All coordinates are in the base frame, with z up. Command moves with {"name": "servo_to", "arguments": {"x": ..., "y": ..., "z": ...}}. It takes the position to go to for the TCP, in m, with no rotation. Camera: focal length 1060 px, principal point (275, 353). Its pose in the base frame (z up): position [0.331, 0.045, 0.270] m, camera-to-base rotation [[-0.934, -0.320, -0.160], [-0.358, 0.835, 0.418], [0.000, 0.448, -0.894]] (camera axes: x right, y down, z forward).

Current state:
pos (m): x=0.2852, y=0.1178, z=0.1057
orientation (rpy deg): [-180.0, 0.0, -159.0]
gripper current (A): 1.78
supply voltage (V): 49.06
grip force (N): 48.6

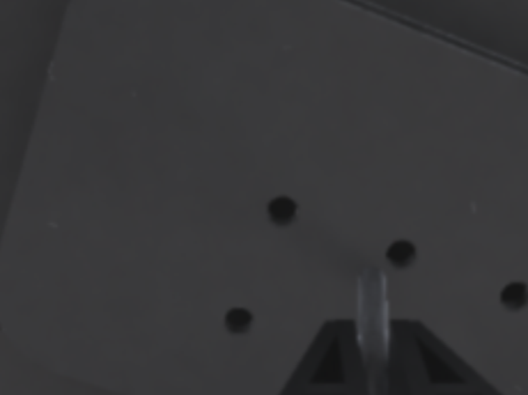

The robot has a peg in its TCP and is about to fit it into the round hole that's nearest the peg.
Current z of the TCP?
0.1057

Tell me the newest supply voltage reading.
49.06 V

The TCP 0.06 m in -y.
{"name": "servo_to", "arguments": {"x": 0.2852, "y": 0.0578, "z": 0.1057}}
